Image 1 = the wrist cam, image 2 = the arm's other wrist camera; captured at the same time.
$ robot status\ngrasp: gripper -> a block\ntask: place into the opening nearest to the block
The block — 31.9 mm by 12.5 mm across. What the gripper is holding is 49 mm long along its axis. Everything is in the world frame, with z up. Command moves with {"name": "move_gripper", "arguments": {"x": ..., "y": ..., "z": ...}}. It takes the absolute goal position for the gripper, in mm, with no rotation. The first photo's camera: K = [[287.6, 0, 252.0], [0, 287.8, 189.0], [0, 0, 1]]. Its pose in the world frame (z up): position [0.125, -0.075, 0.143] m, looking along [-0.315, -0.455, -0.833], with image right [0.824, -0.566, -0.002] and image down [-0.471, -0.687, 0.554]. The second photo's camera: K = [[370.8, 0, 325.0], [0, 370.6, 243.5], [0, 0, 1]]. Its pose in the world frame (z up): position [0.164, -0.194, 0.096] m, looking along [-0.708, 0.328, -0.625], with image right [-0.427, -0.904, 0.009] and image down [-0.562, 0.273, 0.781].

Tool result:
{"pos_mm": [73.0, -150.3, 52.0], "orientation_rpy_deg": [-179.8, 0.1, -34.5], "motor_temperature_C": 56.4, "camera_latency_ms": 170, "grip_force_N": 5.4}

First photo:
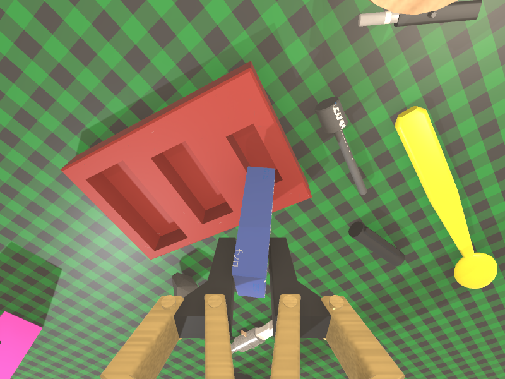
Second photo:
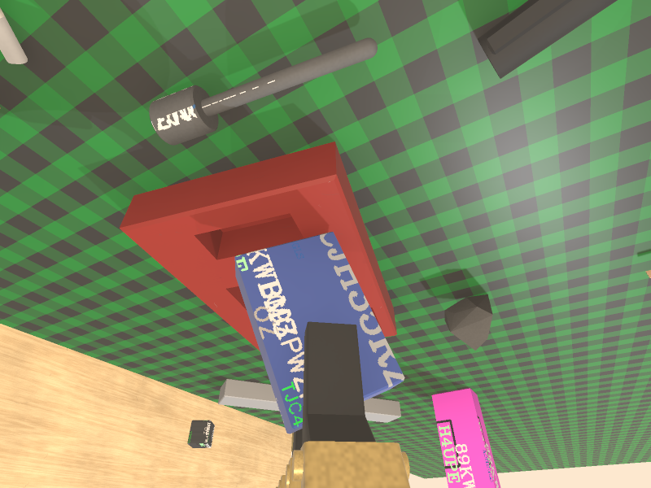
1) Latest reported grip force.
5.4 N
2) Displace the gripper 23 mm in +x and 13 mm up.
{"name": "move_gripper", "arguments": {"x": 96.0, "y": -150.3, "z": 65.0}}
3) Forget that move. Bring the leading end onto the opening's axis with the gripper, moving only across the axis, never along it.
{"name": "move_gripper", "arguments": {"x": 77.0, "y": -139.3, "z": 52.0}}
